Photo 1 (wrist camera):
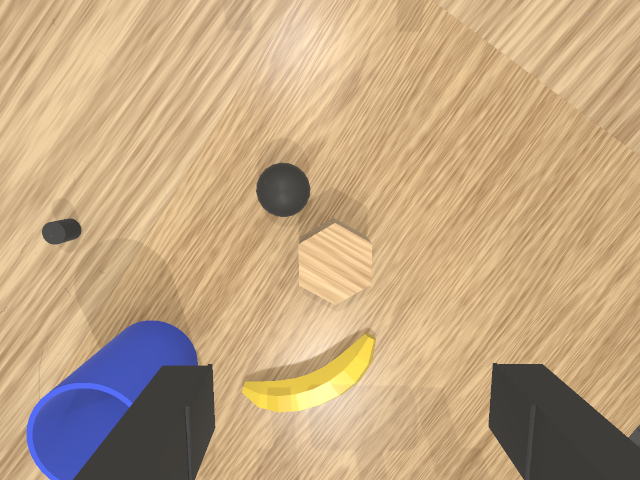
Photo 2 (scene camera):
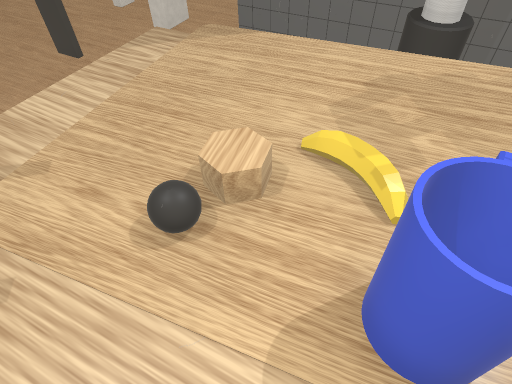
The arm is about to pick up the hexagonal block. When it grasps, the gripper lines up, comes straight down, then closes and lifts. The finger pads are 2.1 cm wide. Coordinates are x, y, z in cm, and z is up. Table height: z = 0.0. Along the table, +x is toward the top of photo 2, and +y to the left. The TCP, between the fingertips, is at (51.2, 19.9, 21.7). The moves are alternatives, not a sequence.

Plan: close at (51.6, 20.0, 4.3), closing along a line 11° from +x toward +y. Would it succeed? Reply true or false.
false

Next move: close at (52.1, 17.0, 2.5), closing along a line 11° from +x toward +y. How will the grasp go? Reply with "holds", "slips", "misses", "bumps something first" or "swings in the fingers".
slips

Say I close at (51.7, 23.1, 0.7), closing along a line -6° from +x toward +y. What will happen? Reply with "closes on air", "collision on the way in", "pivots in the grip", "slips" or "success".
collision on the way in

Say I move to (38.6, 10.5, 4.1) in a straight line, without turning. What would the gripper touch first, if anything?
The mug

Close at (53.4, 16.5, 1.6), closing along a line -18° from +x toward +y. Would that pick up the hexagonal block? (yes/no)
no

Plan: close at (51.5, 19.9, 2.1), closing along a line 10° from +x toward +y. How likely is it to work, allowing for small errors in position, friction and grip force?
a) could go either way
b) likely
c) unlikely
b

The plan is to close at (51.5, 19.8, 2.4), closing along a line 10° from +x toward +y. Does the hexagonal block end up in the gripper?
Yes

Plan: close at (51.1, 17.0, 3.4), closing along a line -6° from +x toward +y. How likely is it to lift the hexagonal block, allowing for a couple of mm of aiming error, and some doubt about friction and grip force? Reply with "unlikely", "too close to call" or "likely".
too close to call

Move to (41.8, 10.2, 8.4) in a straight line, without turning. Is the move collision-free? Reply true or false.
false

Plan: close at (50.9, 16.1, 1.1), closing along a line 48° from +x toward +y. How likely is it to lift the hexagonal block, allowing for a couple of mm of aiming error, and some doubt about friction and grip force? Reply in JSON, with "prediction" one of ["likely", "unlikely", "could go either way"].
{"prediction": "unlikely"}
